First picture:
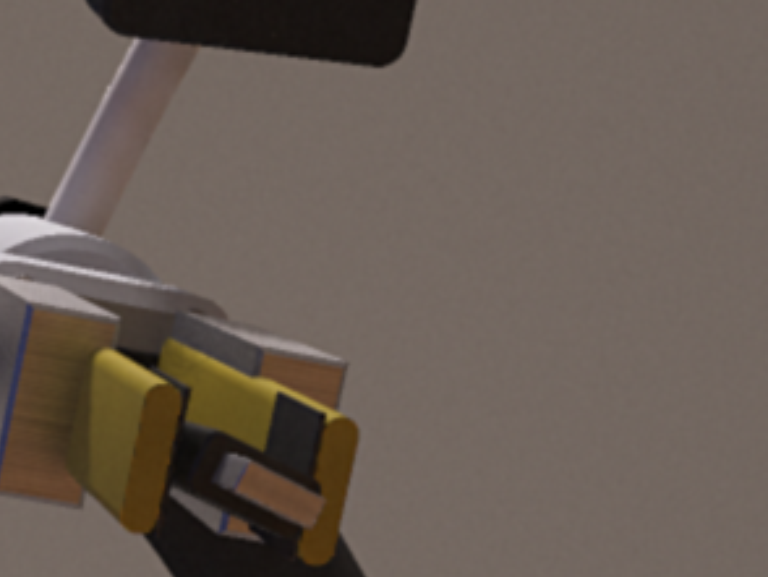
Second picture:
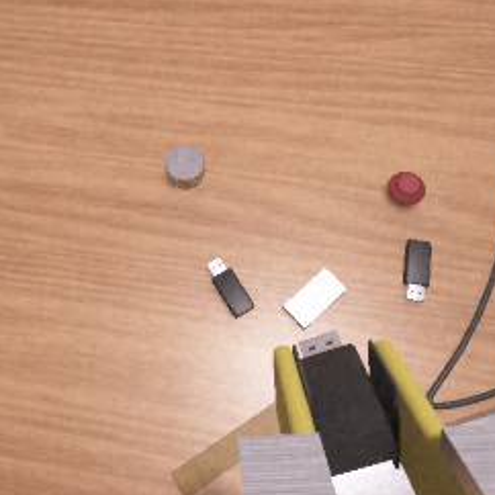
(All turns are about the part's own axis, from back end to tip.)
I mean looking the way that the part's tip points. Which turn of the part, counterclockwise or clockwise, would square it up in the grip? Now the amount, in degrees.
Clockwise, 16 deg
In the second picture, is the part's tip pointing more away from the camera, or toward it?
Away
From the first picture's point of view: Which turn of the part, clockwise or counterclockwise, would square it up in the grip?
Counterclockwise
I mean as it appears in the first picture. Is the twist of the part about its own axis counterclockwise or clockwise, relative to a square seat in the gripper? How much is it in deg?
Clockwise, 16 deg
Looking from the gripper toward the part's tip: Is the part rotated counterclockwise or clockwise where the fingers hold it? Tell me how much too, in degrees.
Counterclockwise, 16 deg
